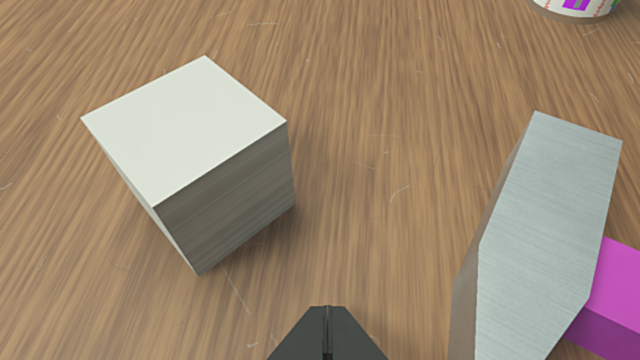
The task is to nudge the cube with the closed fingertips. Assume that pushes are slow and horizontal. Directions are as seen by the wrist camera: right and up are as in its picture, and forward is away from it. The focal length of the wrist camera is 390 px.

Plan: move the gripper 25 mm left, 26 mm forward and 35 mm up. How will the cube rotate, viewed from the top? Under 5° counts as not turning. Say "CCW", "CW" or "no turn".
CCW
